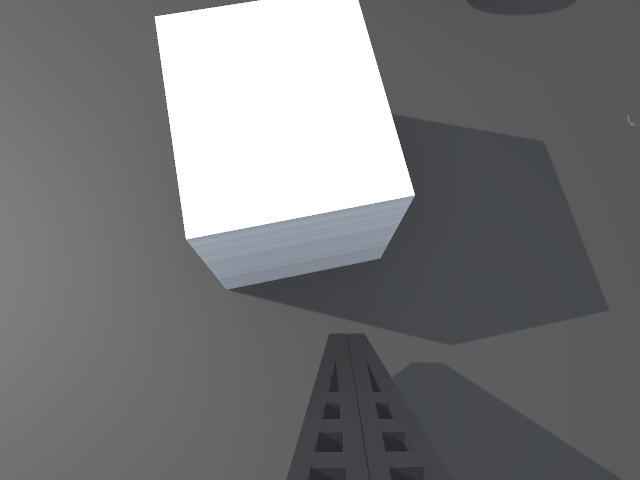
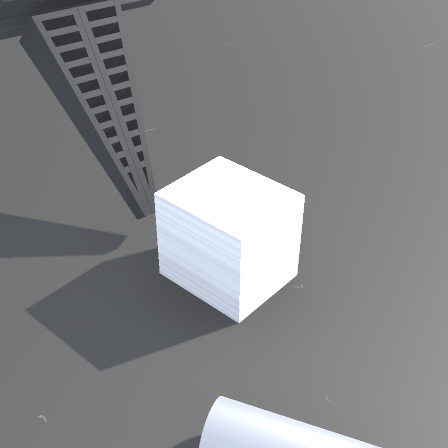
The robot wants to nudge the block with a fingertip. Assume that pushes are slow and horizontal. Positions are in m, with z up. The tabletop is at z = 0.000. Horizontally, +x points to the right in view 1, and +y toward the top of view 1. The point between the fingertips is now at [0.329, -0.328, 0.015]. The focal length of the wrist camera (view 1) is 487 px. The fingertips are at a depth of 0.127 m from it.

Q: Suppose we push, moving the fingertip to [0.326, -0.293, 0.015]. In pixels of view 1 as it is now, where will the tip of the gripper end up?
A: [332, 225]

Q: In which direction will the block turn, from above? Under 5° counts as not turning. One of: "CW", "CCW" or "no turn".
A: CCW

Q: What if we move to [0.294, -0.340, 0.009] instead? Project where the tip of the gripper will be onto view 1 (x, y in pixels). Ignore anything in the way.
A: [211, 402]

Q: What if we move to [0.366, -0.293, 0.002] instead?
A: [459, 241]

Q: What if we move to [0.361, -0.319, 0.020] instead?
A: [469, 317]
